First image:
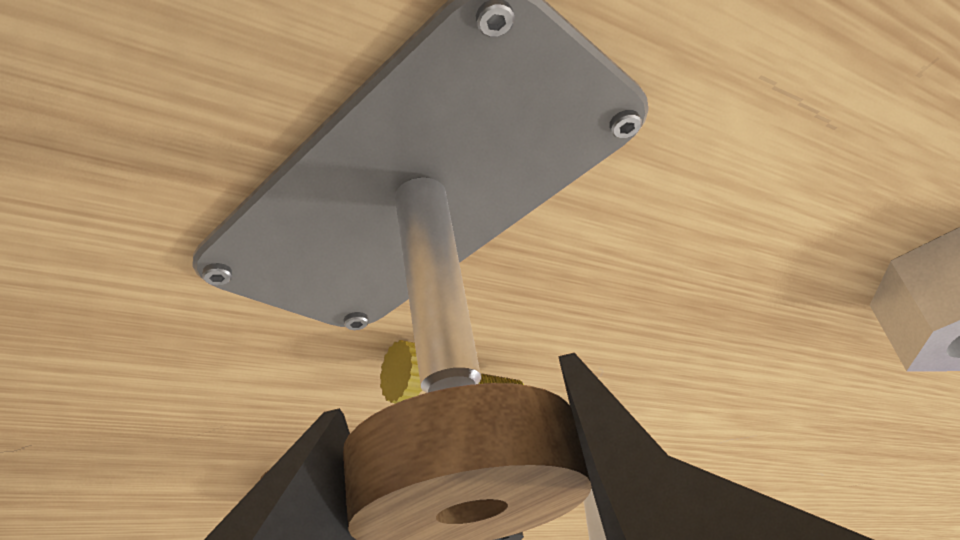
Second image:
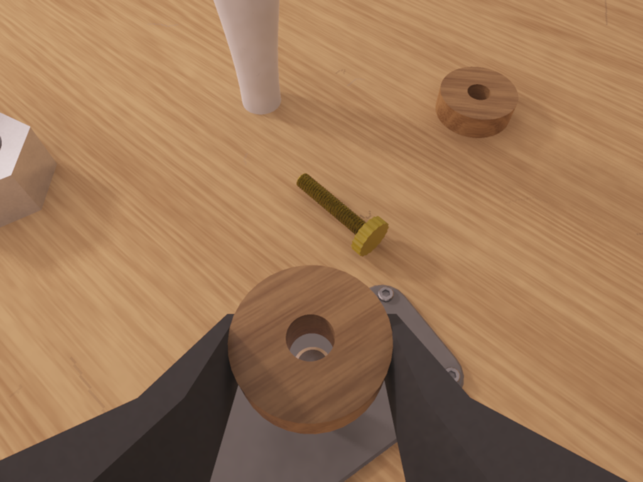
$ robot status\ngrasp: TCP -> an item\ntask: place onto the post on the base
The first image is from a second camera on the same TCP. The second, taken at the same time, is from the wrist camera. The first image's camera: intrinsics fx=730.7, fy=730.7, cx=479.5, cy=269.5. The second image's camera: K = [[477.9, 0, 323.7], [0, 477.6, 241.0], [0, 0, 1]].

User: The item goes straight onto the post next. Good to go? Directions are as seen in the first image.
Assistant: Yes. It's lined up and straight, so slide it straight on.
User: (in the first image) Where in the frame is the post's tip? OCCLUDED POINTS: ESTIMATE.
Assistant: [451, 387]
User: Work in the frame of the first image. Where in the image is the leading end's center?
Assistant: [459, 435]
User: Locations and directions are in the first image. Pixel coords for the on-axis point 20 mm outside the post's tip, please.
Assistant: [475, 529]
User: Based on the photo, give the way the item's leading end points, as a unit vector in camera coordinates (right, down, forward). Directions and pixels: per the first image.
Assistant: [-0.17, -0.81, 0.56]
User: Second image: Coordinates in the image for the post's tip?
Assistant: [312, 364]
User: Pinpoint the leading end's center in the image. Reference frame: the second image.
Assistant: [311, 354]
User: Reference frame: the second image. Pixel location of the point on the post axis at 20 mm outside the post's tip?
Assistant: [310, 331]
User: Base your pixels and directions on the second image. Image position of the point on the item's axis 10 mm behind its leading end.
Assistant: [310, 338]
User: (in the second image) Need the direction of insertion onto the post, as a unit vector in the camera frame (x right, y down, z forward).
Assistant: [0.00, 0.52, 0.85]
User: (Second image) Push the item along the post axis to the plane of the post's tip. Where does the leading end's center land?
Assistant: [312, 365]
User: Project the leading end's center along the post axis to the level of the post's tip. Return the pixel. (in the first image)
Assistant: [451, 387]
